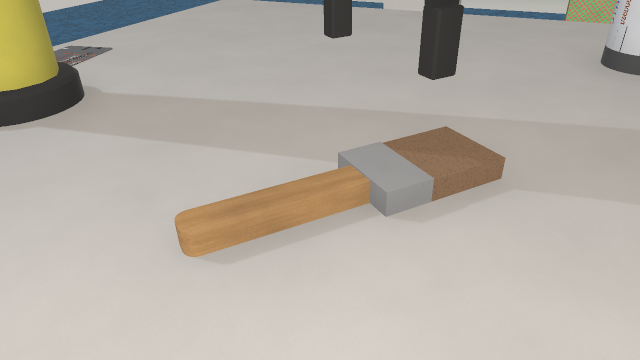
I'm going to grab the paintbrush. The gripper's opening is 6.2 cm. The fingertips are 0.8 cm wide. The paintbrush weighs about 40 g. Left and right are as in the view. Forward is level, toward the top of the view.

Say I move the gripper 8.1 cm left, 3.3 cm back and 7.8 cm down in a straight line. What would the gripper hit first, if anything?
The table
